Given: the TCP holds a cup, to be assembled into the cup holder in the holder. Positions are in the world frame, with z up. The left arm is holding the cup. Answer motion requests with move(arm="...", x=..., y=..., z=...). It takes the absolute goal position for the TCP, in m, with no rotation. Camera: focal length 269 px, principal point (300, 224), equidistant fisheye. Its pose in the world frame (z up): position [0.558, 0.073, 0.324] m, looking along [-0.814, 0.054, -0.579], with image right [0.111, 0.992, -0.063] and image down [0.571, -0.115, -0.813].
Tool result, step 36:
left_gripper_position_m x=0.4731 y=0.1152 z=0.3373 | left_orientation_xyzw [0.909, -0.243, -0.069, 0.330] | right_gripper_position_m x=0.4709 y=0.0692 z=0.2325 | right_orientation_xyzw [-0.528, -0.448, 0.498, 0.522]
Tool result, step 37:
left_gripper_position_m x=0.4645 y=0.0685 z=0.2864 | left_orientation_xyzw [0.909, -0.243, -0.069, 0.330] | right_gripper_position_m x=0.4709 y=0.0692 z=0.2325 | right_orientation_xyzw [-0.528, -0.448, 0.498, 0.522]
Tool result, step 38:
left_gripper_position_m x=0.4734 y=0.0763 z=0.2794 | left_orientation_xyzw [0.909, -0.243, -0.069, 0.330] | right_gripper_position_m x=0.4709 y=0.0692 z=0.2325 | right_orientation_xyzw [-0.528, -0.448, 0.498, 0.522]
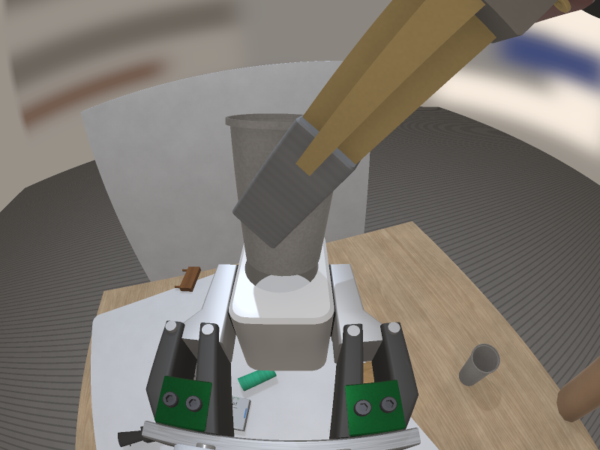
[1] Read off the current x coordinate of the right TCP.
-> 0.4709 m
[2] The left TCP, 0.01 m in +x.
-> move(arm="left", x=0.4834, y=0.0763, z=0.2794)
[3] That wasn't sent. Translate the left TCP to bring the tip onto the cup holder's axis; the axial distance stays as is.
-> move(arm="left", x=0.4689, y=0.0755, z=0.2794)
